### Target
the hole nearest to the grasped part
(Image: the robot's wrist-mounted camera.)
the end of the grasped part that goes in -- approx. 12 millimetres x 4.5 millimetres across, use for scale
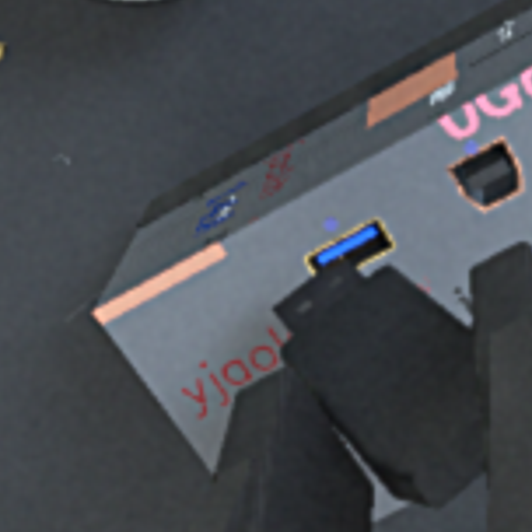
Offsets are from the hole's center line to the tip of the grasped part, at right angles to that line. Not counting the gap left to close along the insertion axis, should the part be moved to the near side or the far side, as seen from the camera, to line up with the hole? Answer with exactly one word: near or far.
near
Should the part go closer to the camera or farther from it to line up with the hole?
Closer
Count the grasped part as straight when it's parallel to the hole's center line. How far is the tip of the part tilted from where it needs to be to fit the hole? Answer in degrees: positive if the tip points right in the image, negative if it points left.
-24.4°
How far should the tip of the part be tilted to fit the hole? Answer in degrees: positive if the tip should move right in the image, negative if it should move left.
+24.4°
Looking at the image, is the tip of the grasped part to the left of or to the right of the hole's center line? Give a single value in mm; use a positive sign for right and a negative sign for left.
-4
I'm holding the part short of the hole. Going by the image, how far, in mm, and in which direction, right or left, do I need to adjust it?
4 mm, right
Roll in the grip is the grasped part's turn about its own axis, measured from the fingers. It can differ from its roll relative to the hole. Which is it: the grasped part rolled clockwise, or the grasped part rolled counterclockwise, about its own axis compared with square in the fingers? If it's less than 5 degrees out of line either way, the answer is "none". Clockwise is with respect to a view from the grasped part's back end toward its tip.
none
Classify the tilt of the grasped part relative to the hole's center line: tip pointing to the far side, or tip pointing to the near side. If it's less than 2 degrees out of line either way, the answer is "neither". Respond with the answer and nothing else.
far side
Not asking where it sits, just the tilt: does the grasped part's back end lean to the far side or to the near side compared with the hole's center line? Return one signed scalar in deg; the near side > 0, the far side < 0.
7.7
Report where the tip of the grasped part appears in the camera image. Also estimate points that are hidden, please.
(313, 291)
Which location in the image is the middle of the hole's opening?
(349, 252)
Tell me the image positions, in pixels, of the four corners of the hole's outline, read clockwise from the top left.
(305, 258), (377, 219), (394, 246), (322, 284)
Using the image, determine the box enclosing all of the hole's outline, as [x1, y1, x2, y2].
[305, 219, 394, 284]
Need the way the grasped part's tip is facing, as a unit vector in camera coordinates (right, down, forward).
[-0.43, -0.24, 0.87]
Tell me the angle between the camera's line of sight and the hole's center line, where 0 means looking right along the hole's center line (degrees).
24.1
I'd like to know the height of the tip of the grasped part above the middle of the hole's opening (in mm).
13
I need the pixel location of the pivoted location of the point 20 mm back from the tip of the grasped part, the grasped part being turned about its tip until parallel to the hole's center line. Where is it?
(300, 363)
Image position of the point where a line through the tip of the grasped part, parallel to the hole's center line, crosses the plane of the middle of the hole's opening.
(320, 253)
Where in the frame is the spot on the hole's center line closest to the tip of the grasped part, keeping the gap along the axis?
(344, 290)
